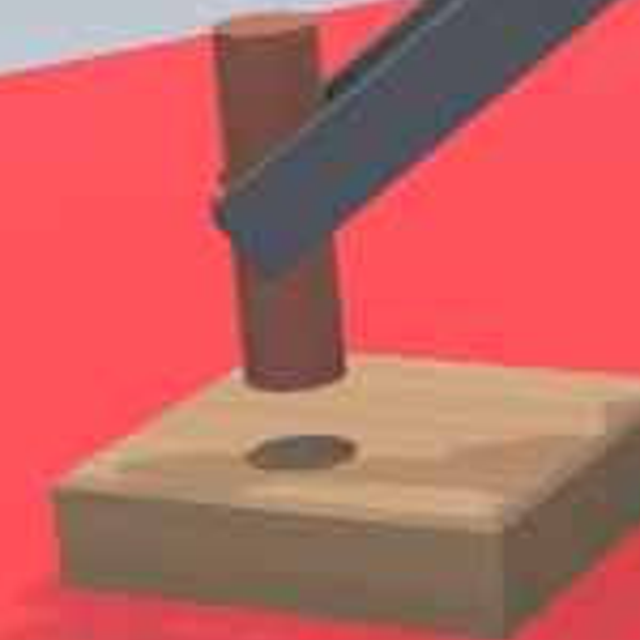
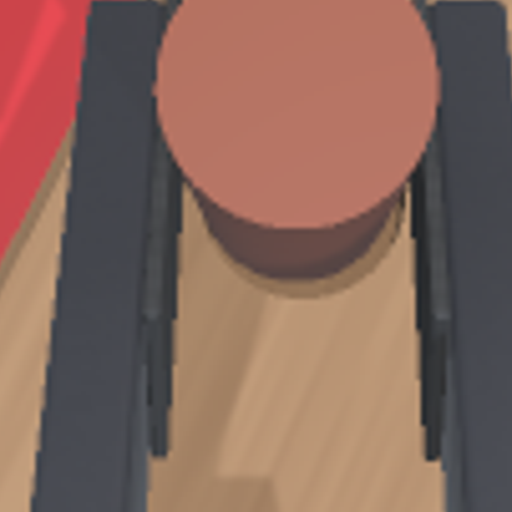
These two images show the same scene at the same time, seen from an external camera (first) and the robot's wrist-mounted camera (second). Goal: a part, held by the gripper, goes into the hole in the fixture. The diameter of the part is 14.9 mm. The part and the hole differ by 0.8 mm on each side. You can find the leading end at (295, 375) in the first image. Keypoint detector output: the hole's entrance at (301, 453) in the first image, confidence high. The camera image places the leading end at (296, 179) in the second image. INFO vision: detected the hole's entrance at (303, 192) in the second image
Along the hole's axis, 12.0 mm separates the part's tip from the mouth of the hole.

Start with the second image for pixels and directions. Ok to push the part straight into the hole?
Yes. It's lined up and straight, so slide it straight in.
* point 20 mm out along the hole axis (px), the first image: (289, 321)
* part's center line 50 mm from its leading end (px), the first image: (264, 31)
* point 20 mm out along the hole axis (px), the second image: (303, 166)
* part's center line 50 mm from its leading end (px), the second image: (296, 85)
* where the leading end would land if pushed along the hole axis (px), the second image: (296, 194)
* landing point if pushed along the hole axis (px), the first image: (302, 454)
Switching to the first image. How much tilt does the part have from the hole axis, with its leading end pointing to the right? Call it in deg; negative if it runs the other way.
0
